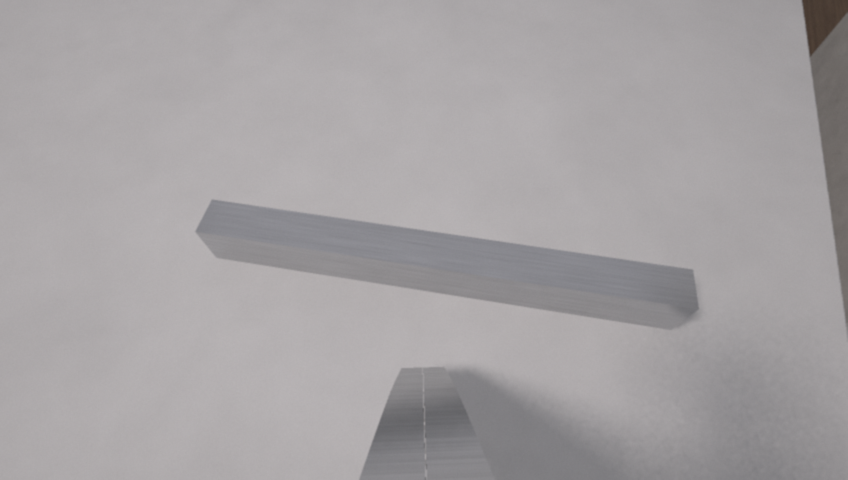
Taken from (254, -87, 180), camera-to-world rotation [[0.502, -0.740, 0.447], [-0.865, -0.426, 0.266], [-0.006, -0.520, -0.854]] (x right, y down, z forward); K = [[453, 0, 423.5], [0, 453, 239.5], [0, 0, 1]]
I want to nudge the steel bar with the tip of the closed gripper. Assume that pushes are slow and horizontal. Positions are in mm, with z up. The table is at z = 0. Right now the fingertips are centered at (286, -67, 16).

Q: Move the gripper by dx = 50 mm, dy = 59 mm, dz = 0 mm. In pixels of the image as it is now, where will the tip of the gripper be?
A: (364, 219)

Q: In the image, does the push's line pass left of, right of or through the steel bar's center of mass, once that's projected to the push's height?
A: Left of it

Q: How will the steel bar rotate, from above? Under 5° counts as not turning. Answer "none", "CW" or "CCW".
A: CW

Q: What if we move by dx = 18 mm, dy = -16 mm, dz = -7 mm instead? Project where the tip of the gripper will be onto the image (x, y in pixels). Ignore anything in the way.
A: (484, 373)

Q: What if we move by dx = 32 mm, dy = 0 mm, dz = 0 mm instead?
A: (464, 316)

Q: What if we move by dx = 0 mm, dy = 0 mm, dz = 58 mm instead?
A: (421, 333)

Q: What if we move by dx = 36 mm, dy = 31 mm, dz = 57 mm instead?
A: (391, 184)
